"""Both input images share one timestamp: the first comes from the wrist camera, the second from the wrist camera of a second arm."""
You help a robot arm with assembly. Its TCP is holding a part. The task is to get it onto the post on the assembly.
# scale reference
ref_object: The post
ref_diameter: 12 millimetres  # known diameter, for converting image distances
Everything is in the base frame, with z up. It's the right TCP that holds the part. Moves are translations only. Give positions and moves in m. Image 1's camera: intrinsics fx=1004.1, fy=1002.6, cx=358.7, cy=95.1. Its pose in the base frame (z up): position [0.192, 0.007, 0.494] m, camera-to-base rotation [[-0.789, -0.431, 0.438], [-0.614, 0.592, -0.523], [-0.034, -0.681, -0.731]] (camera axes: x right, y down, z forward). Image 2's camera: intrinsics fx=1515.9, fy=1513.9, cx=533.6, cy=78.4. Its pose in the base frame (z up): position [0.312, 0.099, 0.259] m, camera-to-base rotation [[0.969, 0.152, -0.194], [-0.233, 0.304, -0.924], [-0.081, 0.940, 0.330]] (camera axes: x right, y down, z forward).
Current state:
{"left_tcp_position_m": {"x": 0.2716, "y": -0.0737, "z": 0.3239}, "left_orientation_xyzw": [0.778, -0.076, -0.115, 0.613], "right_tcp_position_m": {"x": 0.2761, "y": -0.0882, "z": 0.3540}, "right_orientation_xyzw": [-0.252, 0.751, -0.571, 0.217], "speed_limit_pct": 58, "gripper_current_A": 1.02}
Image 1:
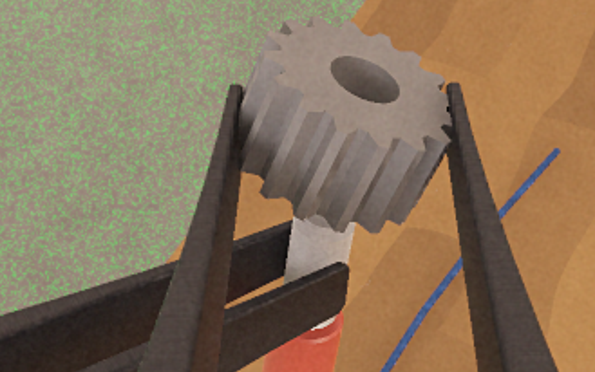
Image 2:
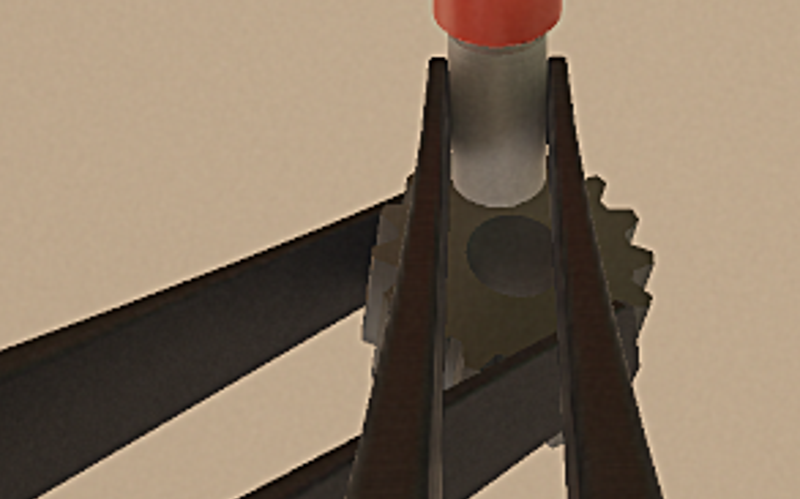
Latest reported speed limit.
58%
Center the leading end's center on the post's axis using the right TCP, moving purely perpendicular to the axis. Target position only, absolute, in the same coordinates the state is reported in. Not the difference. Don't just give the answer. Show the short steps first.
Now at {"x": 0.2761, "y": -0.0882, "z": 0.3540}
Move by {"x": -0.0022, "y": 0.0000, "z": 0.0000}
x: 0.2761 - 0.0022 = 0.2739
y: -0.0882 + 0.0000 = -0.0882
z: 0.3540 + 0.0000 = 0.3540
So: {"x": 0.2739, "y": -0.0882, "z": 0.3540}
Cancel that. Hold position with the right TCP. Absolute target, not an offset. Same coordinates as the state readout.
{"x": 0.2761, "y": -0.0882, "z": 0.3540}
